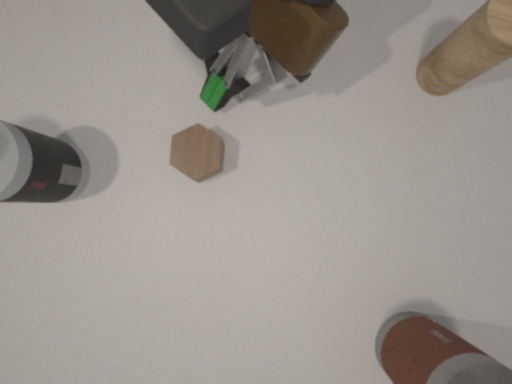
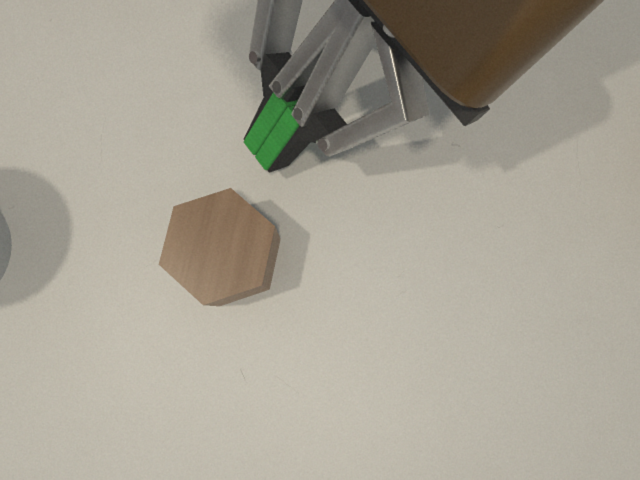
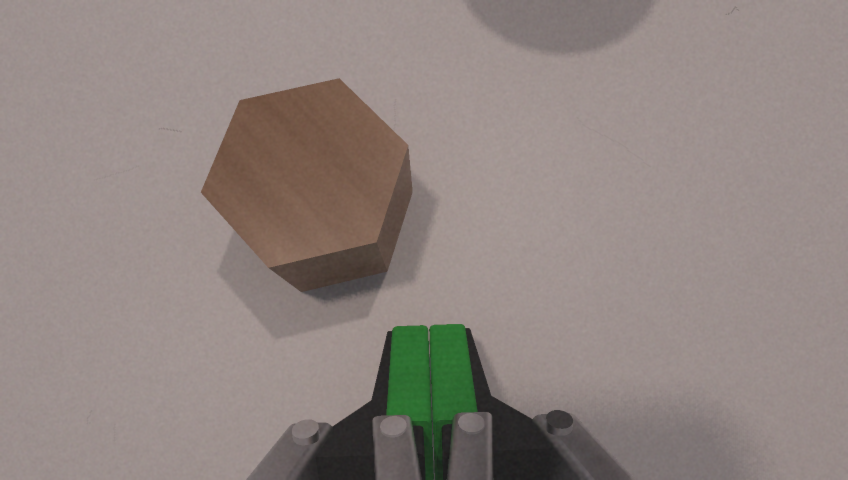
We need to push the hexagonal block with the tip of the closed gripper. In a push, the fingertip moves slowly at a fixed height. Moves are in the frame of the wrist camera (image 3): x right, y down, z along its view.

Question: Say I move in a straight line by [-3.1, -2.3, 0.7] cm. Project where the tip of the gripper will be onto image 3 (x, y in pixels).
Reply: [303, 252]

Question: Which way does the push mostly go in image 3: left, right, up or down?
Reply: left

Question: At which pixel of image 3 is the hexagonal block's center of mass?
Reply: [319, 192]

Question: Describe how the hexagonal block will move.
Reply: It slides, and turns clockwise by about 15° (seen from above).
